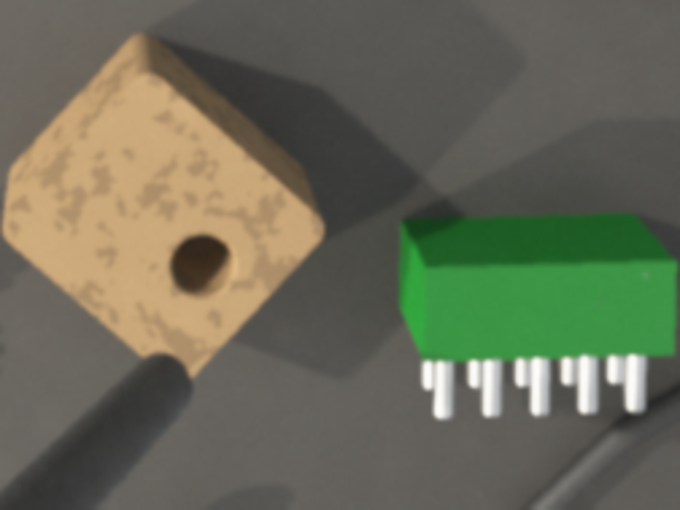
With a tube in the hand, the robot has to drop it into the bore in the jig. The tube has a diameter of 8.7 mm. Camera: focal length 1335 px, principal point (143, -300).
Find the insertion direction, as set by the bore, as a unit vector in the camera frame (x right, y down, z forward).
[-0.04, -0.08, 1.00]
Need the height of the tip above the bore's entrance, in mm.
24.9
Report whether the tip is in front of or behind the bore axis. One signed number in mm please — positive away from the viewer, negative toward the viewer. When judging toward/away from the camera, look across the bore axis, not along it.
3.0
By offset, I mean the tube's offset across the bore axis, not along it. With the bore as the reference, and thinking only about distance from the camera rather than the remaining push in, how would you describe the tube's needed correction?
Closer to the camera
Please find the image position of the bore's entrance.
(203, 266)
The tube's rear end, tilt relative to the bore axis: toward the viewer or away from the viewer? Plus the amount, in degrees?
18 degrees toward
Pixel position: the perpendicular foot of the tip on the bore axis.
(218, 356)
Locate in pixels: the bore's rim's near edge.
(199, 235)
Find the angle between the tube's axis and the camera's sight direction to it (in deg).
24
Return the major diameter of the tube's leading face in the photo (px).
68
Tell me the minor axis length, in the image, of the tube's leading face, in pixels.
58
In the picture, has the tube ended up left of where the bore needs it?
Yes
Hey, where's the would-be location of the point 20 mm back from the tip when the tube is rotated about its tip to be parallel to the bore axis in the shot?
(171, 481)
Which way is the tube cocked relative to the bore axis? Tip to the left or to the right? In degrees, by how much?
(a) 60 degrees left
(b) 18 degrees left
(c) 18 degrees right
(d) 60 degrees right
c
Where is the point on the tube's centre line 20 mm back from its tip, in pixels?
(115, 434)
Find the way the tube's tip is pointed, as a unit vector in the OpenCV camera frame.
[0.31, 0.17, 0.93]
